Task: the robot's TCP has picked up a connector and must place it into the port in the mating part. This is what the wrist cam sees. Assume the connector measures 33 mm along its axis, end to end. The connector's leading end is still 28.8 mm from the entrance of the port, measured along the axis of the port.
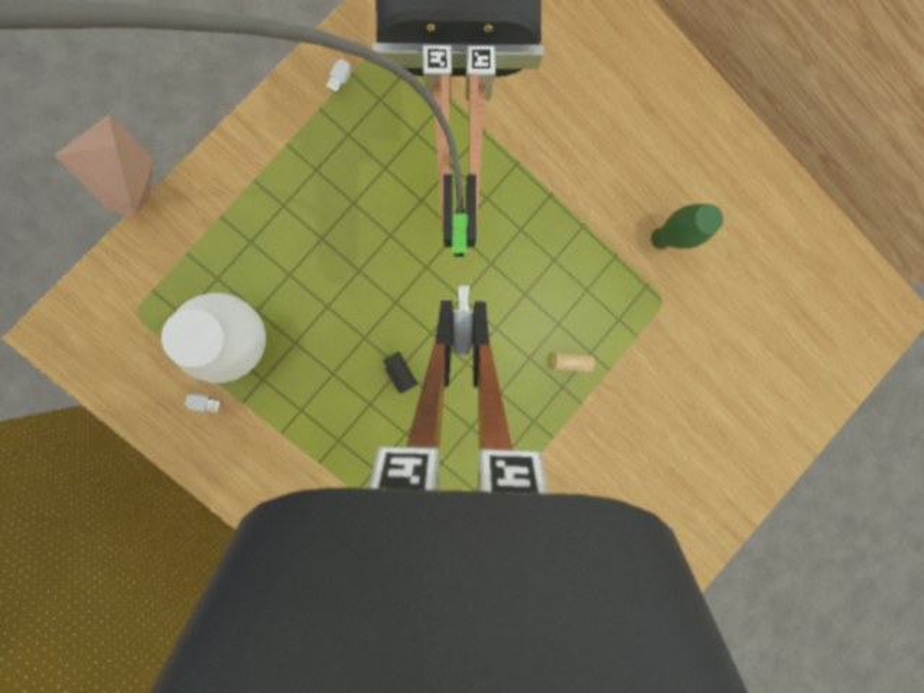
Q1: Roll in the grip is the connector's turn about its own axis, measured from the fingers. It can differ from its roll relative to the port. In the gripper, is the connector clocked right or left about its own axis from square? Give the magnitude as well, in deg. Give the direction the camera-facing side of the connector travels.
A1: Unclear from this view: probably between 17° left and 12° right. A closer look or another angle would help.
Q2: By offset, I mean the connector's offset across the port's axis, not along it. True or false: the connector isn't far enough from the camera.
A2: True
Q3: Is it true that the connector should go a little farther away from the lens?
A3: Yes
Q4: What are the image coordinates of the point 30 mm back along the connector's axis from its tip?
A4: (462, 348)
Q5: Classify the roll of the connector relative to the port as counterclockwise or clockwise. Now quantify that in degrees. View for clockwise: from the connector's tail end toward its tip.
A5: Unclear from this view: probably between 11° clockwise and 17° counterclockwise. I'd look again from closer, or from another side.
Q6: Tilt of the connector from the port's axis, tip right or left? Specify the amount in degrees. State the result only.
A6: 0°
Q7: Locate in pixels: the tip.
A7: (463, 287)
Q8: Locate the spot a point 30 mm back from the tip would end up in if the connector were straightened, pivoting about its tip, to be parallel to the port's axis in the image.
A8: (462, 348)
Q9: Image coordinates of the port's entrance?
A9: (459, 254)
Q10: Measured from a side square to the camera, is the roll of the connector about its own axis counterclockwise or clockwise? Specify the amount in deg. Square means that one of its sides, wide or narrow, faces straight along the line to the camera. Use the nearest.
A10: Unclear from this view: somewhere between 20° clockwise and 8° counterclockwise. A closer look or another angle would help.
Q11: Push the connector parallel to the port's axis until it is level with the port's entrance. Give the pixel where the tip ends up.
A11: (465, 228)
